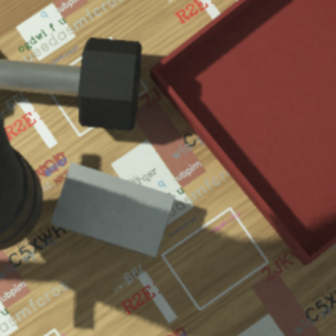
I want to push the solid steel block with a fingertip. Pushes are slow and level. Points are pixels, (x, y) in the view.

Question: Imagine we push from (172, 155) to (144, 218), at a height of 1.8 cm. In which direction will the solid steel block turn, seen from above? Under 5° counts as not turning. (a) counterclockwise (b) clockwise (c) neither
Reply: b

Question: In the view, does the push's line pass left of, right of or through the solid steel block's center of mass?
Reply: Right of it

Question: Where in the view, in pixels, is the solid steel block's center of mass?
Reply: (113, 211)

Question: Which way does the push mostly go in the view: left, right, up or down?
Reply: down
